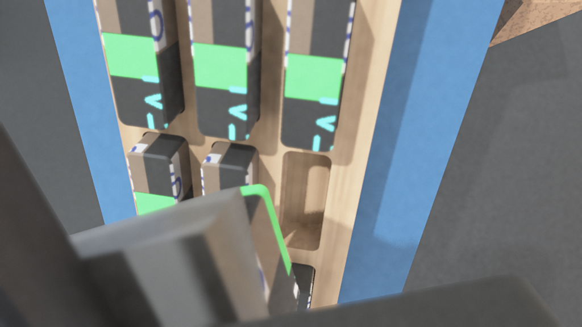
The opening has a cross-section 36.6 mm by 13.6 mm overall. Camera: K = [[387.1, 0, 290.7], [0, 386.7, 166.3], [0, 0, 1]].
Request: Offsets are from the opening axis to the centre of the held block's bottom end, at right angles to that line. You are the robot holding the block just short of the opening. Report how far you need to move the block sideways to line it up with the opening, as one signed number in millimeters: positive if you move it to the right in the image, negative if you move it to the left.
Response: +8.2 mm
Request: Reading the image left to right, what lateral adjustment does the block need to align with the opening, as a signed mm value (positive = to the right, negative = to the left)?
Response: +8.2 mm
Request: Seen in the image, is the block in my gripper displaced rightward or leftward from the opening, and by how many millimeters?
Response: Leftward, 8.2 mm
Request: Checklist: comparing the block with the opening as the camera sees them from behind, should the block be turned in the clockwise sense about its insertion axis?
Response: Yes
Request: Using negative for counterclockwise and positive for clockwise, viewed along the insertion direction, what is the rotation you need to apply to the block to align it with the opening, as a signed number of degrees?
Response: +19°
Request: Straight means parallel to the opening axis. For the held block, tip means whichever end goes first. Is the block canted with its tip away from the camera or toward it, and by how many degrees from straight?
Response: Tip away from the camera, 6°
